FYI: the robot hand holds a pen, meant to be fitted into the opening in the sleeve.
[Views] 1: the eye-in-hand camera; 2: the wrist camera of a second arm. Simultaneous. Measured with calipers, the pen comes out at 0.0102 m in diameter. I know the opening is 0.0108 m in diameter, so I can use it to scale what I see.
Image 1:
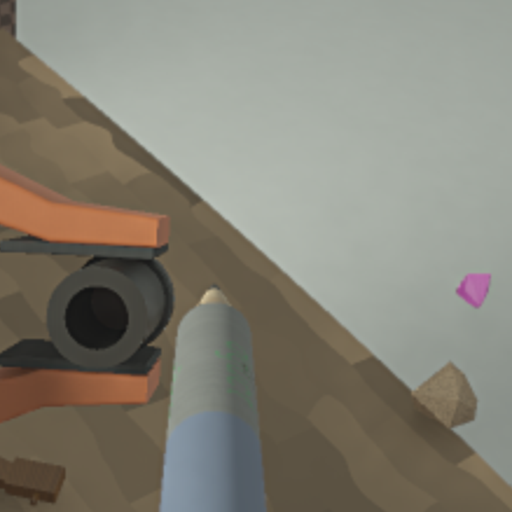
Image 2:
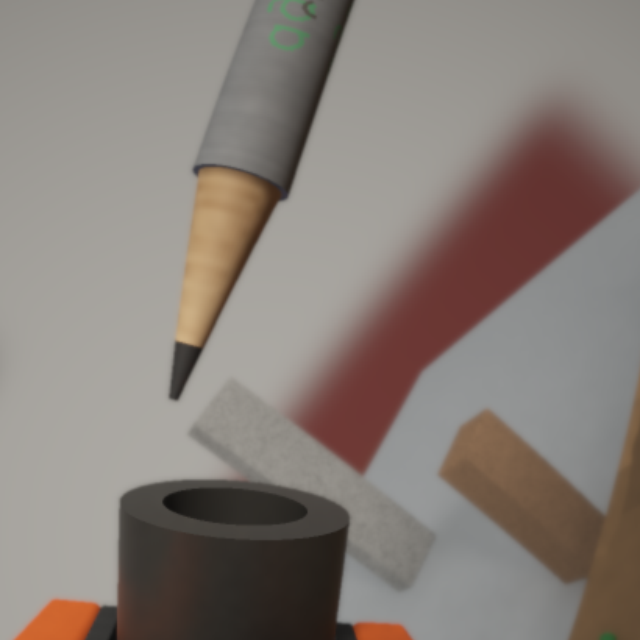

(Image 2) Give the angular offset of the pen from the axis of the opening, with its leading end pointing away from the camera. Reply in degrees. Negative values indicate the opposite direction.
-3

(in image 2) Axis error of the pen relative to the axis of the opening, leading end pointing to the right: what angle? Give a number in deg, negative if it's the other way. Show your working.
Leading end at [173, 400]
30 mm back along its center line: [259, 126]
If it were straight, that would be at [197, 110]
The difference has a component of 63.4 px to the right
At about 9.93 px/mm, that's 63.4 / 9.93 = 6.4 mm
Its rear end leans asin(6.4 / 30) = 12° that way, so its leading end points to the left
=> -12

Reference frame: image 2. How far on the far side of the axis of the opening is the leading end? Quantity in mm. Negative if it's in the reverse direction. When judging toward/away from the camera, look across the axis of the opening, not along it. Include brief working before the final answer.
Leading end at [173, 400], opening at [235, 504]
Gap along the axis ≈ 5.4 mm
Pushed straight in, it lands at [170, 452]
Its miss has a component of 47.0 px further from the camera
Scale that way ≈ 2.37 px/mm
Offset = 47.0 / 2.37 = 19.8 mm
=> 19.8
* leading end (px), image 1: [214, 286]
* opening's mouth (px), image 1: [96, 318]
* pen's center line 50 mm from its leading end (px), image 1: [213, 418]
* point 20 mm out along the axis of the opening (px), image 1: [73, 334]
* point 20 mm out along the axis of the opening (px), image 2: [257, 232]
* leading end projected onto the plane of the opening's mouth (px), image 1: [216, 283]
